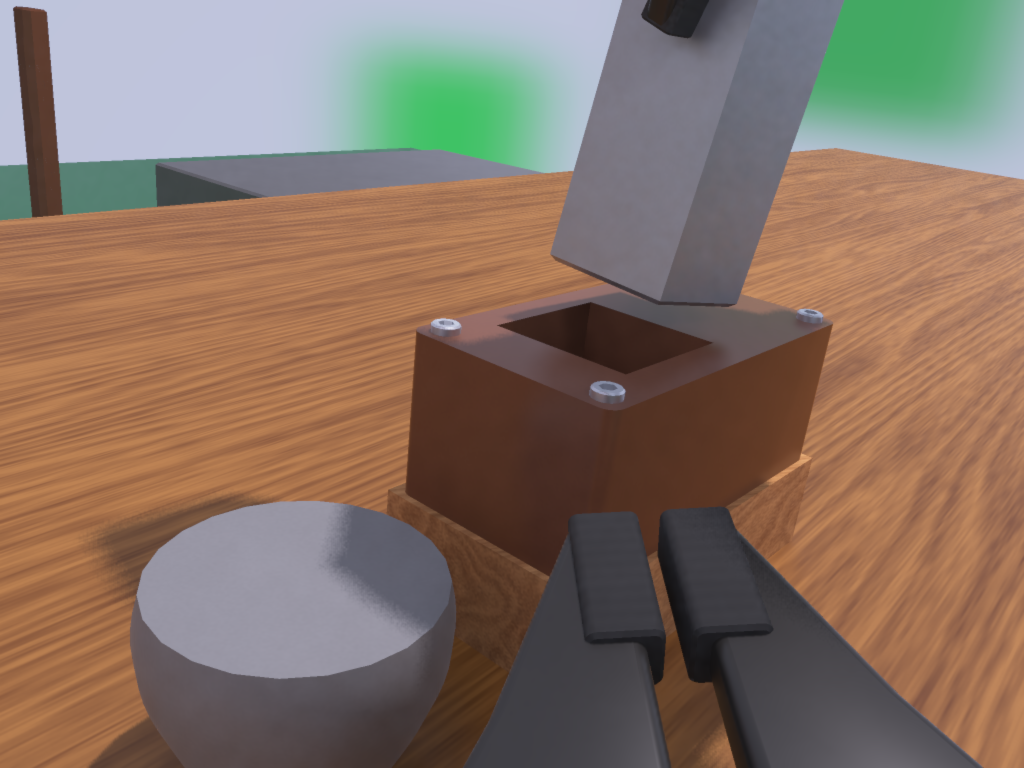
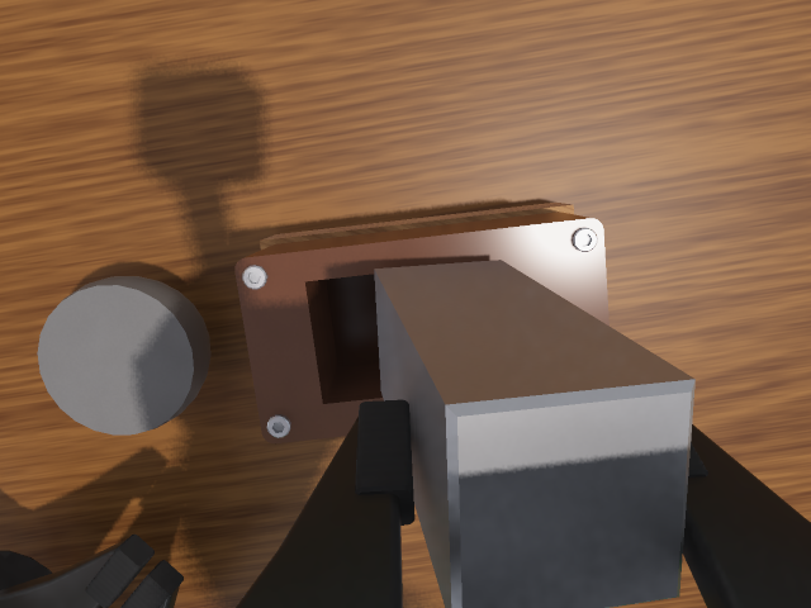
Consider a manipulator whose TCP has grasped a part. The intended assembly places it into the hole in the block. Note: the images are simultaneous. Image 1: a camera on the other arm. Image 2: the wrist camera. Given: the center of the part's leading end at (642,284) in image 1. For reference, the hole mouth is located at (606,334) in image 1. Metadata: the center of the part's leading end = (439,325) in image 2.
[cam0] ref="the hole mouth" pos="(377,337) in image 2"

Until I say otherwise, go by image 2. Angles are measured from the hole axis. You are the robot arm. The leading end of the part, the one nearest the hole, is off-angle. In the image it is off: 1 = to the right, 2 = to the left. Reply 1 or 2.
2

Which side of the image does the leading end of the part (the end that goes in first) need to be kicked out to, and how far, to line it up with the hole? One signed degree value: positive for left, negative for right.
-9.1°

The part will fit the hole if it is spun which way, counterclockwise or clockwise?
counterclockwise

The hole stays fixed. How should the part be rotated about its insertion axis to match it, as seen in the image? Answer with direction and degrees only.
counterclockwise 3.9 degrees

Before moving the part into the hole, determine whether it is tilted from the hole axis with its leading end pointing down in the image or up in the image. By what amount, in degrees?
up, 3.5°

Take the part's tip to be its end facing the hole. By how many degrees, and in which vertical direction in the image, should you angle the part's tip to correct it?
3.5° down

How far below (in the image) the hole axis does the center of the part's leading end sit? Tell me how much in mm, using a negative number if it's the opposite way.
-5.4

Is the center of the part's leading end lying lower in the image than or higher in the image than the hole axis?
higher
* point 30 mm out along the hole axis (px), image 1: (626,202)
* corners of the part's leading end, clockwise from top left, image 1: (555,260), (630,266), (728,306), (657,304)
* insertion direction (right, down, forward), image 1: [-0.10, 0.92, 0.37]
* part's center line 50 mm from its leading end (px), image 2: (491,396)
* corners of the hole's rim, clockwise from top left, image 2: (304,281), (433,267), (446,390), (322,404)
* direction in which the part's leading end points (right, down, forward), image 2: [-0.16, -0.24, 0.96]
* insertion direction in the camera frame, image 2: [0.00, -0.18, 0.98]
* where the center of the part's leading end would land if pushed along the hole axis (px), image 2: (438,318)
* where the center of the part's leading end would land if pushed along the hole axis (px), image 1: (637,317)

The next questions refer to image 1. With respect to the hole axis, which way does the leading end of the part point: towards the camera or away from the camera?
towards

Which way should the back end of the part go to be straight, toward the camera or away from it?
Toward the camera, by 4.9°.

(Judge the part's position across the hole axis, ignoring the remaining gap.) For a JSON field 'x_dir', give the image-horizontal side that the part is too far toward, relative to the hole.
right

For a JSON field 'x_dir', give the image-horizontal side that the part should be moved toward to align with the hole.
left
